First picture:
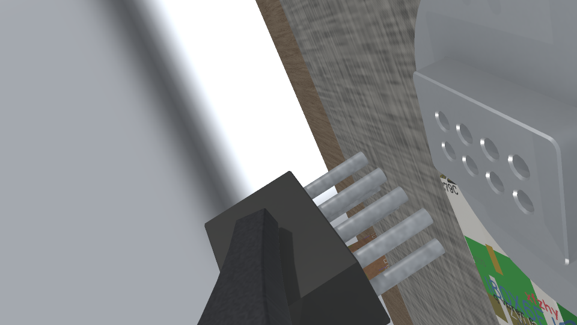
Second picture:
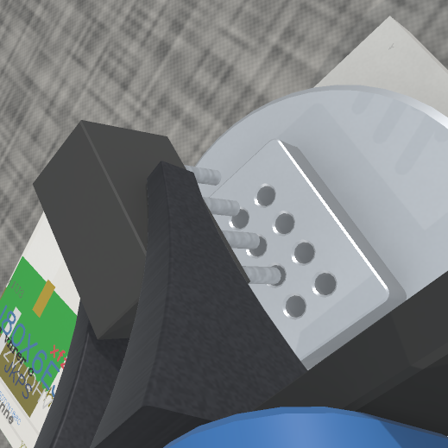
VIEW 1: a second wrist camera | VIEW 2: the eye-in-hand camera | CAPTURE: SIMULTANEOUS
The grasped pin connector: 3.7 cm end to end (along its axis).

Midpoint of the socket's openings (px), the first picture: (479, 158)
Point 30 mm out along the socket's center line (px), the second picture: (194, 229)
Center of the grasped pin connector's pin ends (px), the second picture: (229, 236)
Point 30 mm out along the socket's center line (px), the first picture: (347, 224)
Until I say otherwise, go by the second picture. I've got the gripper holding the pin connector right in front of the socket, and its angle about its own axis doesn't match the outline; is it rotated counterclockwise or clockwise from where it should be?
It's rotated 2° clockwise from where it should be.
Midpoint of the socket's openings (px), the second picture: (279, 249)
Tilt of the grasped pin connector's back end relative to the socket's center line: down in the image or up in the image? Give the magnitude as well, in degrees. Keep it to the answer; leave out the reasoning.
Down, 6°
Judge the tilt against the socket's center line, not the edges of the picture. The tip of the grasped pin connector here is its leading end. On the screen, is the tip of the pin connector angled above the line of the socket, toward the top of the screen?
Yes
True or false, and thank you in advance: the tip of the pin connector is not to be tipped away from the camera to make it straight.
False
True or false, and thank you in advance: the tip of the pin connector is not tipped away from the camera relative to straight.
True
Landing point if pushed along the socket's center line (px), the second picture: (278, 248)
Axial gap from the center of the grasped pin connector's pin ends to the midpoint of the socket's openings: 18.4 mm
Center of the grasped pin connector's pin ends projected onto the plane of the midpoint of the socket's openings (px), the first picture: (478, 157)
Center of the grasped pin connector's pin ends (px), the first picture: (398, 197)
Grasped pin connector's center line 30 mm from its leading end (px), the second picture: (117, 228)
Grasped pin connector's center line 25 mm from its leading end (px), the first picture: (292, 266)
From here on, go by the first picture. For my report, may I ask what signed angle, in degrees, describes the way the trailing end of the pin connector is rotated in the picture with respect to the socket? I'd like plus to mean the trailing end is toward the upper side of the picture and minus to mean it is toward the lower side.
-6°
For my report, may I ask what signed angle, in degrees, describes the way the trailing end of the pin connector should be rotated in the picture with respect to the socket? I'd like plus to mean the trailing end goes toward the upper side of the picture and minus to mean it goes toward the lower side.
+6°
